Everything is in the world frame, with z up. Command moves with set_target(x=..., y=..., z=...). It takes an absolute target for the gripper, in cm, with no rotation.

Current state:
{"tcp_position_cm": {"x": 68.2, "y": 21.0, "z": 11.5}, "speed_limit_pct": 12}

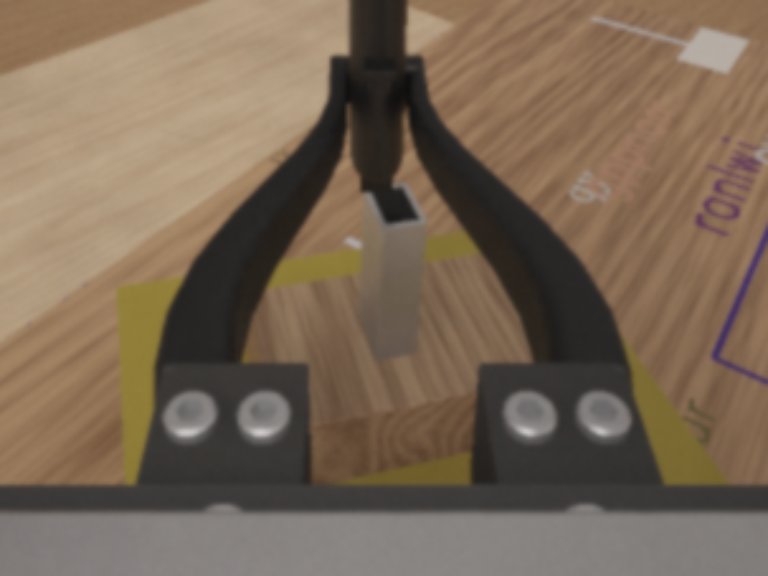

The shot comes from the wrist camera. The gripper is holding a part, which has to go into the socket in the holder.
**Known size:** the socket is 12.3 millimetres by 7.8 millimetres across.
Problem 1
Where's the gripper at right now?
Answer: {"x": 68.2, "y": 21.0, "z": 11.5}
